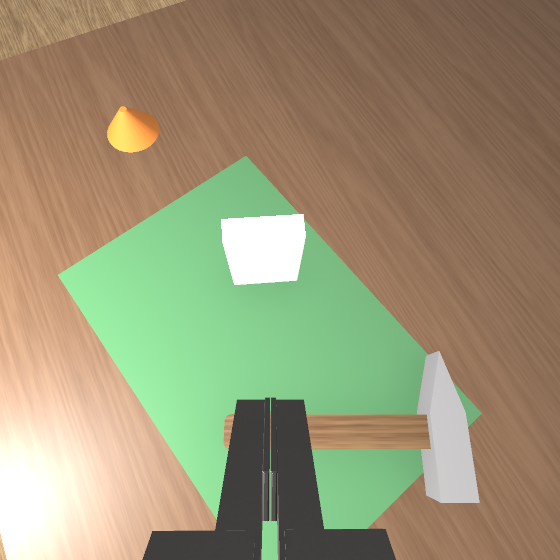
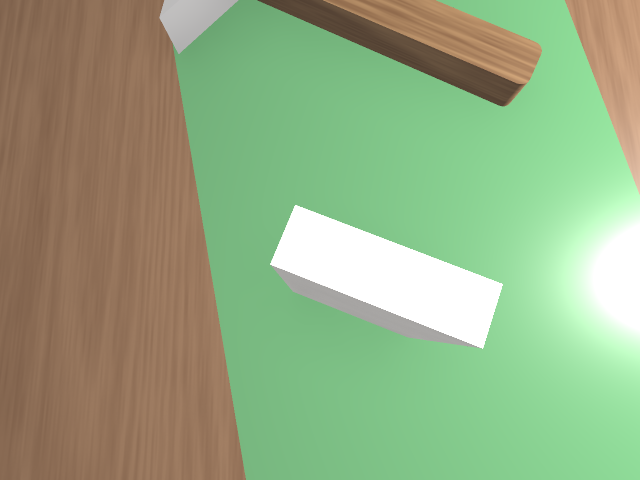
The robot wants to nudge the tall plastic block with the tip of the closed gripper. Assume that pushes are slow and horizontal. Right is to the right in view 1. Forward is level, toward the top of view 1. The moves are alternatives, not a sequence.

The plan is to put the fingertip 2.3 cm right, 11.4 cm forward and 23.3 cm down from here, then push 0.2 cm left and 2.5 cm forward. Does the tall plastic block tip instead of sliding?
No

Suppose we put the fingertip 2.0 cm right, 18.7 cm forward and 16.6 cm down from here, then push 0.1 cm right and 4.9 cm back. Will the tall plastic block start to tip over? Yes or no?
Yes

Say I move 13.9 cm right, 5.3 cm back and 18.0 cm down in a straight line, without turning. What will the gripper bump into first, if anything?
Nothing

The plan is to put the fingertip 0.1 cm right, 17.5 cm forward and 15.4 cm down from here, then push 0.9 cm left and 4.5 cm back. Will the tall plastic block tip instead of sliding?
Yes.

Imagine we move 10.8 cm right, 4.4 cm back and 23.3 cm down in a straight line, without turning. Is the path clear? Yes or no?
Yes

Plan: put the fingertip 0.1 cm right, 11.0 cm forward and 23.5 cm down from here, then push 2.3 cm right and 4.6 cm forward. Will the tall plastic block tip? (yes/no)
no

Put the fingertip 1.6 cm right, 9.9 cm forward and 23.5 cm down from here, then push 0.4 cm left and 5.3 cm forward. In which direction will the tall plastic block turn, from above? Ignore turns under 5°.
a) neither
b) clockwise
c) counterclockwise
c

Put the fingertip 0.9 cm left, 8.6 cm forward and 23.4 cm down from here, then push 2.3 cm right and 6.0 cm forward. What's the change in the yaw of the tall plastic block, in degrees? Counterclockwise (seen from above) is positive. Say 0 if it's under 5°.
34

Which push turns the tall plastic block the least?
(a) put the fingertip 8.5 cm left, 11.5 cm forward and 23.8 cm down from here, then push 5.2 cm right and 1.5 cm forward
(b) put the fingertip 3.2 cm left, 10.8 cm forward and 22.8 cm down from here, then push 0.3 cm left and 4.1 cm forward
(a)
